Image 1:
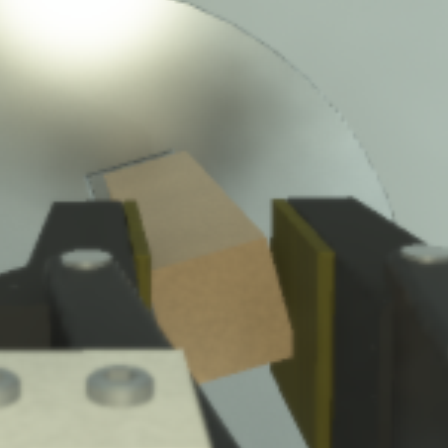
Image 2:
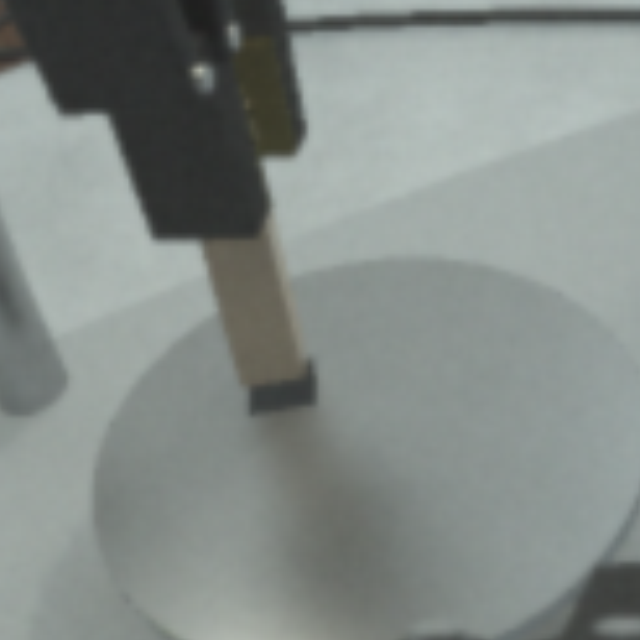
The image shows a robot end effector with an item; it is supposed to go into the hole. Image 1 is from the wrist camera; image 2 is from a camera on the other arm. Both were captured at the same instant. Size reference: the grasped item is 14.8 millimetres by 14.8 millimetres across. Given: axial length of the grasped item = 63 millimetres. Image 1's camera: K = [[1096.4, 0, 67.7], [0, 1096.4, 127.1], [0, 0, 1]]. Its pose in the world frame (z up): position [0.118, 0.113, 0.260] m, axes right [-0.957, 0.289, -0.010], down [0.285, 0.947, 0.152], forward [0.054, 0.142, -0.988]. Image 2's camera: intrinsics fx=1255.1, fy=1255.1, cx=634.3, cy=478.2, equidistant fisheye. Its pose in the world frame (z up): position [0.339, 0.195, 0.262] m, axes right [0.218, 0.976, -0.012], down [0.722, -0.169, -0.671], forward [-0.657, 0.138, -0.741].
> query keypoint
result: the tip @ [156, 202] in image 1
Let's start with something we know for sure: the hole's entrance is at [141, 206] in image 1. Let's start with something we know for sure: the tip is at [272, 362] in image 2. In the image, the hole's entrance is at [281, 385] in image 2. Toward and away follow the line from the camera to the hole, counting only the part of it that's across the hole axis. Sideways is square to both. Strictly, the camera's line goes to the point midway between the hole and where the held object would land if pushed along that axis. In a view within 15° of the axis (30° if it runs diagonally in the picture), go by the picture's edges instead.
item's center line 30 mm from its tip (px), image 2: [245, 256]
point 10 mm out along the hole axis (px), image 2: [272, 353]
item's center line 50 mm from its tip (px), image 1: [202, 282]
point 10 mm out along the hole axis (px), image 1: [144, 219]
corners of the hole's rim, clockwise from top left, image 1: [87, 177], [170, 153], [194, 234], [112, 258]
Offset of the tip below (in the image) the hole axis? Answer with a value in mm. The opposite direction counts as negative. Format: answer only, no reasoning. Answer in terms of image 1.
-1.7
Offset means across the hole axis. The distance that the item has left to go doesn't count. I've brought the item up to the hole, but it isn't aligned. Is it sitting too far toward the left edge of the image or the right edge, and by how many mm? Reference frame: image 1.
The right edge, 2.3 mm
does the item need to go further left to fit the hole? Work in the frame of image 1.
yes
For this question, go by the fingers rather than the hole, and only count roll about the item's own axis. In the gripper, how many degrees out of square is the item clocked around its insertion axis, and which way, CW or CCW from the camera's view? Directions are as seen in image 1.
15° CCW
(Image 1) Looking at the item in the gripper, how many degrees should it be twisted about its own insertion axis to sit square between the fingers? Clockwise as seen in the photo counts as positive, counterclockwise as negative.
15°
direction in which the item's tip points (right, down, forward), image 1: [-0.04, -0.14, 0.99]
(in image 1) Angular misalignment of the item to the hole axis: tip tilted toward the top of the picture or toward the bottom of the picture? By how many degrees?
down, 1°
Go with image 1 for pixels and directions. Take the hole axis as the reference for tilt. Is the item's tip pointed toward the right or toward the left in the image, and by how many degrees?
Toward the left, 3°
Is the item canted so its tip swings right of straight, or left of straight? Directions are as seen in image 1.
Left
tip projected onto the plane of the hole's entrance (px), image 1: [154, 196]
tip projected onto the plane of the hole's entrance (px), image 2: [277, 378]
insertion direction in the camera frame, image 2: [0.01, 0.67, 0.74]
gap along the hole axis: 5.1 mm
